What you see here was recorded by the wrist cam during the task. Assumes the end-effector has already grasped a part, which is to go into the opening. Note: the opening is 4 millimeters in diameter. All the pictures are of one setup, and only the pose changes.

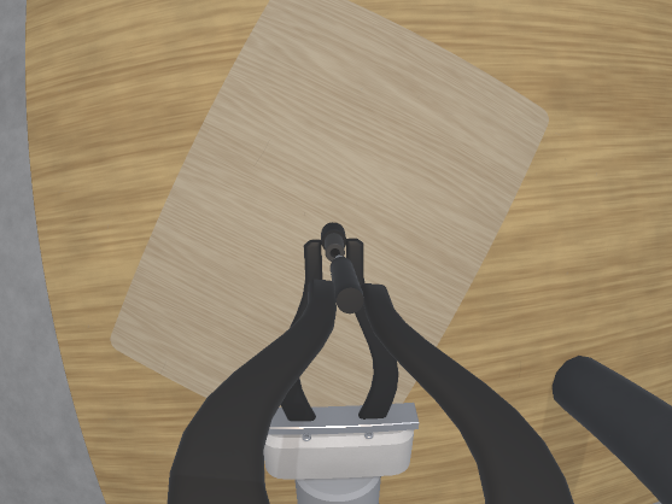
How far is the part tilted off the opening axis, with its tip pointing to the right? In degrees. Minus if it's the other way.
-1.7
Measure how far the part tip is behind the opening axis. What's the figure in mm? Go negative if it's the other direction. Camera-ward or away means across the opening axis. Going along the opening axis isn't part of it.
+0.8
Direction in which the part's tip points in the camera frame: [0.00, -0.23, 0.97]
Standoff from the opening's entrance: 5.5 mm

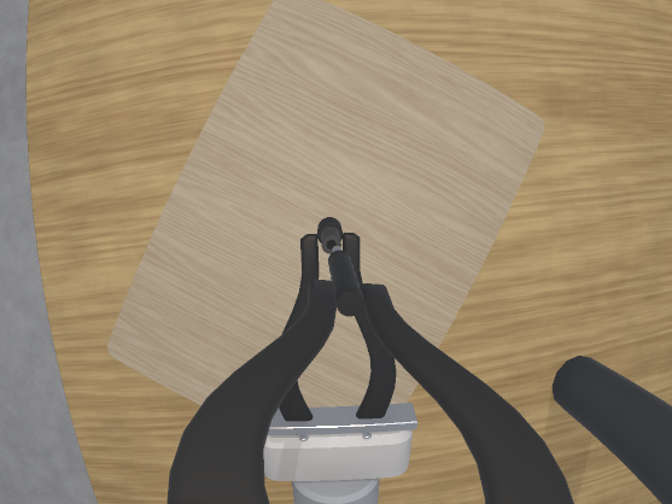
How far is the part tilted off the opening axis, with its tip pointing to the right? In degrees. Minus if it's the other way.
-1.8
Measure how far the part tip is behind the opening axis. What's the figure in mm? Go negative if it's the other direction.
+0.4
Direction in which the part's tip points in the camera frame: [-0.02, -0.31, 0.95]
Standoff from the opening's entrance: 6.7 mm
